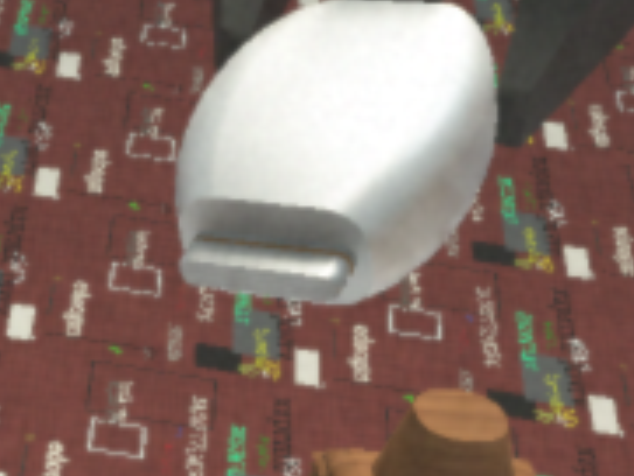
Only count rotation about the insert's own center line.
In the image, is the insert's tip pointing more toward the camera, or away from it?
Toward
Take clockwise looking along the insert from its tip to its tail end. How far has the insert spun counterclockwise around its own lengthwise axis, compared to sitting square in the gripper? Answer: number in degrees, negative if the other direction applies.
+14
